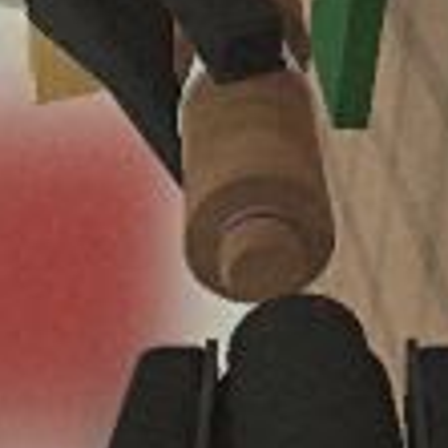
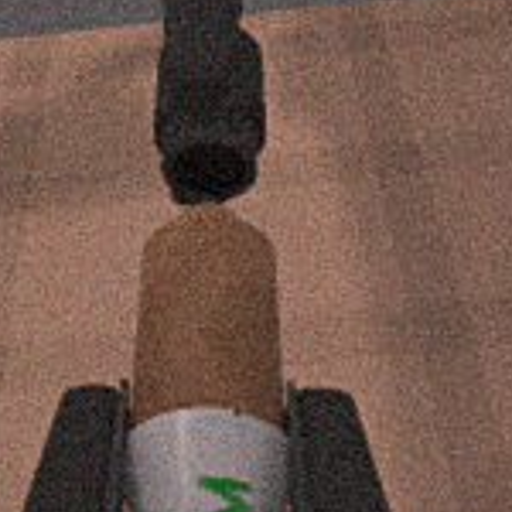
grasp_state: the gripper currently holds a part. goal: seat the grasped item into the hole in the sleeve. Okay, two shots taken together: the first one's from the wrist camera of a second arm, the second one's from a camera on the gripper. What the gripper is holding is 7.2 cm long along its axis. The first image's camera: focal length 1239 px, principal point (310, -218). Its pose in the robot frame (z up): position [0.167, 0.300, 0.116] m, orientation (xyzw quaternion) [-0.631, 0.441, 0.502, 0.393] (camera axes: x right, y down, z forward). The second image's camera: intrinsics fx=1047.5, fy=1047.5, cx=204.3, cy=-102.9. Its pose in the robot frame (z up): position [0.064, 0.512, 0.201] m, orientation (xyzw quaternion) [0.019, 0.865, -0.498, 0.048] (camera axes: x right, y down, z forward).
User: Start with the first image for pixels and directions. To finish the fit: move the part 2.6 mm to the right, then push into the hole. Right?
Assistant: Yes. It's already straight, so go ahead.
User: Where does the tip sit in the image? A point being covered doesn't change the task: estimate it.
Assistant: (263, 275)
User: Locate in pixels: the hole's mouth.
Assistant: (296, 348)
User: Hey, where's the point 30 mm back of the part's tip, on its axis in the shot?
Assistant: (248, 122)
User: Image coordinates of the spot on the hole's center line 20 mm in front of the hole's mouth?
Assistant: (281, 223)
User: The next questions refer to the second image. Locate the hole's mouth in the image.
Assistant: (209, 172)
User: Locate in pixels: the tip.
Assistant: (208, 222)
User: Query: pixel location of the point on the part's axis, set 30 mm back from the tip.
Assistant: (207, 443)
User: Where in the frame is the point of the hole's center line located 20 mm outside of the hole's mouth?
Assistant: (208, 291)
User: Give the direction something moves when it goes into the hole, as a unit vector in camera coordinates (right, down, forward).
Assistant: [0.01, -0.55, 0.83]
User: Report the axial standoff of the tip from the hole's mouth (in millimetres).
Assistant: 11.2 mm
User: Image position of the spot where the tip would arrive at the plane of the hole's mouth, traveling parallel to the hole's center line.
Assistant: (209, 159)
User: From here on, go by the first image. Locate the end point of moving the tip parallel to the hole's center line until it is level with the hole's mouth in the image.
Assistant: (270, 349)
